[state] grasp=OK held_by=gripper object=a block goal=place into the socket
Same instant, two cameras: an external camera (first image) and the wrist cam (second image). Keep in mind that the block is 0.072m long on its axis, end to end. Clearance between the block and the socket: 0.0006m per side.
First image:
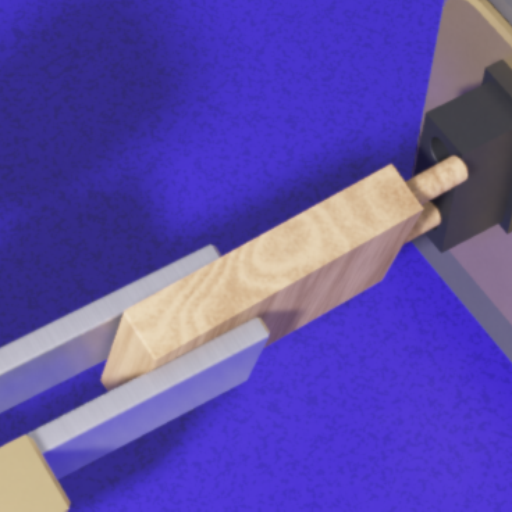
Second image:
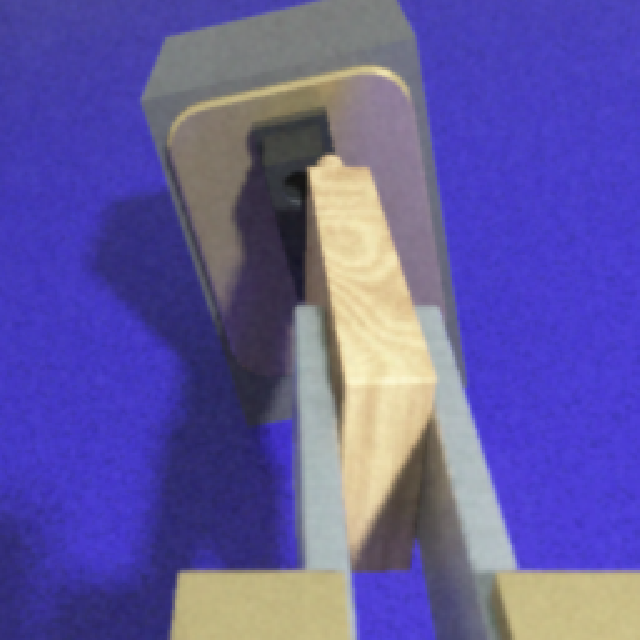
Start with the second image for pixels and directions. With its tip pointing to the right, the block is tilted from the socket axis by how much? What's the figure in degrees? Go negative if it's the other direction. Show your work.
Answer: Tip at (327, 213)
50 mm back along its center line: (359, 371)
If it were straight, that would be at (346, 369)
The difference has a component of 12.7 px to the right
At about 6.89 px/mm, that's 12.7 / 6.89 = 1.8 mm
Its rear end leans asin(1.8 / 50) = 2° that way, so its tip points to the left
Answer: -2

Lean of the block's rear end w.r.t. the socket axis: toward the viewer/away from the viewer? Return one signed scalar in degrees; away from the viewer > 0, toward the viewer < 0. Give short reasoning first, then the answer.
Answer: Tip at (327, 213)
50 mm back along its center line: (359, 371)
If it were straight, that would be at (346, 369)
The difference has a component of 2.8 px away from the viewer
At about 5.45 px/mm, that's 2.8 / 5.45 = 0.5 mm
Its rear end leans asin(0.5 / 50) = 1° that way, so its tip points toward the viewer
Answer: 1

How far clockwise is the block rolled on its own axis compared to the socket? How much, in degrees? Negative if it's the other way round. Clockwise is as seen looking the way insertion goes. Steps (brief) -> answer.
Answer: Across its tip, its midline runs from (315, 213) to (340, 212)
Matched to the socket, that would run from (315, 215) to (340, 210)
So it's rolled about 13° clockwise
Answer: 13

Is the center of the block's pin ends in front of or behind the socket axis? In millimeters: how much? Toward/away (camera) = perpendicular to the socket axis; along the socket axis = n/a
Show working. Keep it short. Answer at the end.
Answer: The second image: tip at (327, 213), socket at (310, 231)
The first image: tip at (447, 189), socket at (433, 184)
Let g be the gap along the axis, d the offset away from the second image's camera, and s the offset to the right in the second image
s ≈ 3.8 mm
In the second image it looks -3.3 mm out along the axis: 0.48 g + 0.88 d - 0.02 s = -3.3
In the first image it looks -1.9 mm out along the axis: 0.9 g + 0.4 d - 0.16 s = -1.9
Solving: g = 0.3 mm, d = -3.8 mm
Answer: in front, 3.8 mm

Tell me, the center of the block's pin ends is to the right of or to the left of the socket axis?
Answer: right

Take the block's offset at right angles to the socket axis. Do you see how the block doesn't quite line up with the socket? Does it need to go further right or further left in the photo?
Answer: It needs to go further left.
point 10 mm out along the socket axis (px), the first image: (391, 205)
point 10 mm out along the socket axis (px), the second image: (312, 256)
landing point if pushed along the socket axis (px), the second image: (327, 212)
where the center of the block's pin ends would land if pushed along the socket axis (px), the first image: (448, 189)
